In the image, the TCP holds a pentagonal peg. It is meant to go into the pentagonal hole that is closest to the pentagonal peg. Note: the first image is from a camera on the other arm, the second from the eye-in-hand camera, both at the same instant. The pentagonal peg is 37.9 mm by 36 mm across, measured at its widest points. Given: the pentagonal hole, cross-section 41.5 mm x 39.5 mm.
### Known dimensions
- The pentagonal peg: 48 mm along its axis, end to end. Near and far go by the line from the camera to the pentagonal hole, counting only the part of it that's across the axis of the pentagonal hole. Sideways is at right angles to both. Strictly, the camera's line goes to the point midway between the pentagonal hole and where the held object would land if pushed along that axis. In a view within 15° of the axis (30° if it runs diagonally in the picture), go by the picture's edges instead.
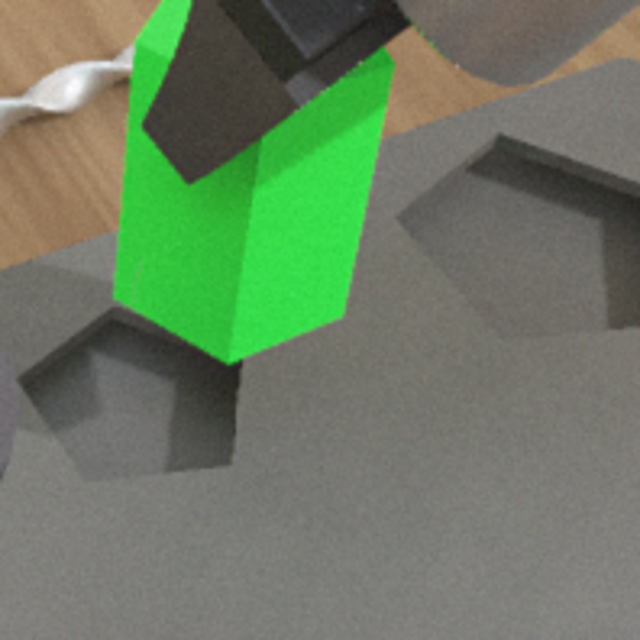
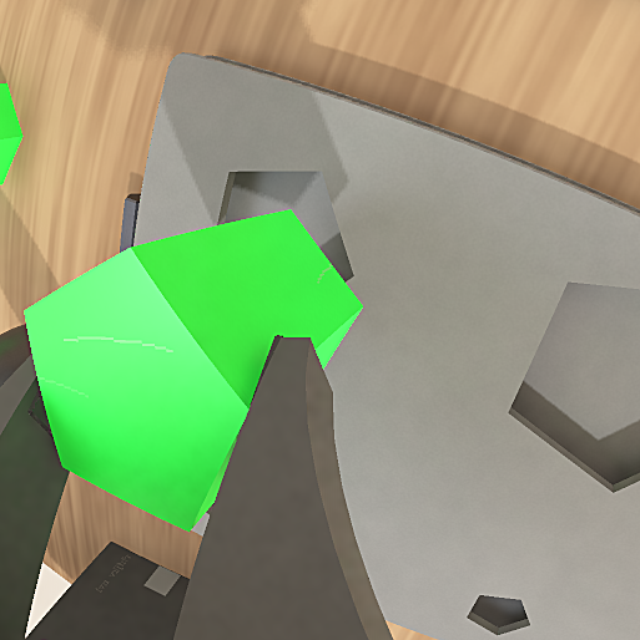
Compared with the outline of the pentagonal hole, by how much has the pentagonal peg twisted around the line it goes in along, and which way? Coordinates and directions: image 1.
Anticlockwise, 22°.
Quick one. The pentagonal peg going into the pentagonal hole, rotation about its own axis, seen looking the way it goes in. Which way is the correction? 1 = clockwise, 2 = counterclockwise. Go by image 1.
1
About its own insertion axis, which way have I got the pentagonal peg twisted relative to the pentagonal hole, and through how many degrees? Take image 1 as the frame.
Counterclockwise, through 22 degrees.
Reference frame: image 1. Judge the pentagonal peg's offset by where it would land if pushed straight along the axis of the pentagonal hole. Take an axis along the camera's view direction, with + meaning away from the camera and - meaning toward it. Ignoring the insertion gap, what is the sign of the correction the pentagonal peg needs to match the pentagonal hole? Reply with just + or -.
-
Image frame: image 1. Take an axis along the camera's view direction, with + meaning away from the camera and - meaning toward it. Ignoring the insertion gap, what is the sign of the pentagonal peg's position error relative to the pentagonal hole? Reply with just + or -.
+
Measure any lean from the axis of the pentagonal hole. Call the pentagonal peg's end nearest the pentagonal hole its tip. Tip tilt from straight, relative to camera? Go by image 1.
6° toward the camera.
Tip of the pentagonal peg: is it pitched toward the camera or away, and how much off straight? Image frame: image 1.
Toward, 6°
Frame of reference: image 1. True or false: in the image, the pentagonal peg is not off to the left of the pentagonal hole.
True
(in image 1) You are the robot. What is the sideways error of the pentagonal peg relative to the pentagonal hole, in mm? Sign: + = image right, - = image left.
+12.2 mm
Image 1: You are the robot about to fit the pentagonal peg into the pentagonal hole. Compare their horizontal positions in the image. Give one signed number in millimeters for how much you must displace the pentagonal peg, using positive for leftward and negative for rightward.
+12.2 mm
